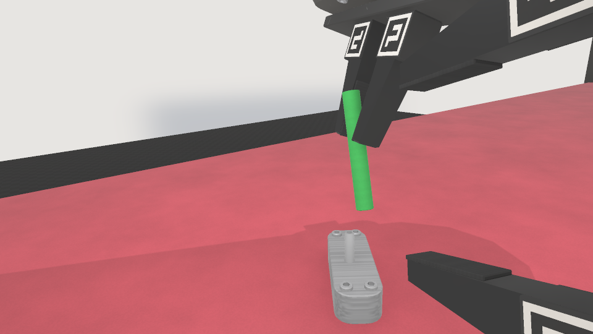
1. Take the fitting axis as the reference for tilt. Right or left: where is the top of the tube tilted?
left
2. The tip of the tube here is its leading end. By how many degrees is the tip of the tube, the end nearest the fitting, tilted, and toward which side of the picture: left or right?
7° to the right
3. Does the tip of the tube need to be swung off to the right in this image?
No.
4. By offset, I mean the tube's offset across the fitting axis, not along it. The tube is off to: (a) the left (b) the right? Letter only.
b
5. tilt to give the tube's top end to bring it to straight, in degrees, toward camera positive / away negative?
+15°
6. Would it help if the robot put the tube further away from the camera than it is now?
Yes
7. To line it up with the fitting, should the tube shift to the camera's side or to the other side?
the other side
